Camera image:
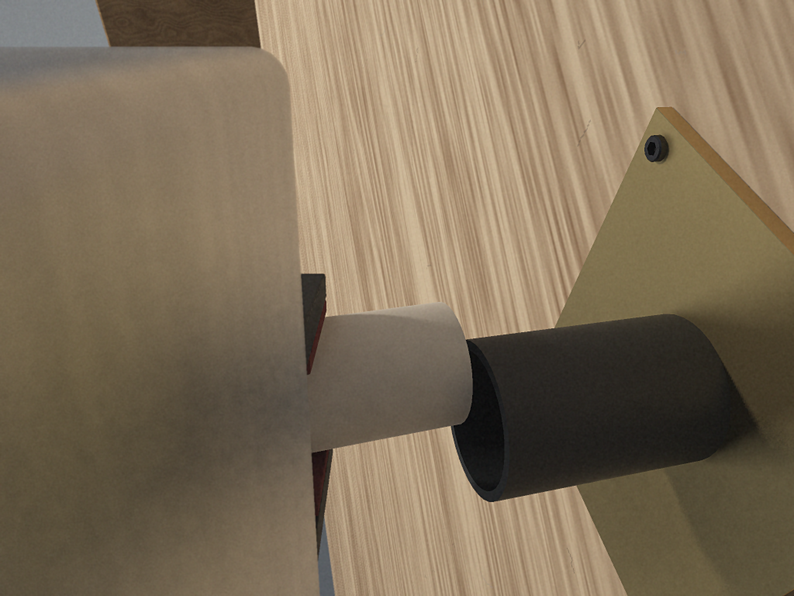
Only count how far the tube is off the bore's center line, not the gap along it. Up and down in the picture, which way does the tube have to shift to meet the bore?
Down
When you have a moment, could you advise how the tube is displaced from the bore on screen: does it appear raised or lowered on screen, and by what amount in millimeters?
Raised, 10.7 mm
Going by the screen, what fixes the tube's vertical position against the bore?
Bring it lower
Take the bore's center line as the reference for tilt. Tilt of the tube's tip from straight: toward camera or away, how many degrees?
Away, 2°
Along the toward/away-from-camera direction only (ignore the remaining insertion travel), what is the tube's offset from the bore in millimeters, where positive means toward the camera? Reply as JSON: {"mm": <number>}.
{"mm": -1.5}
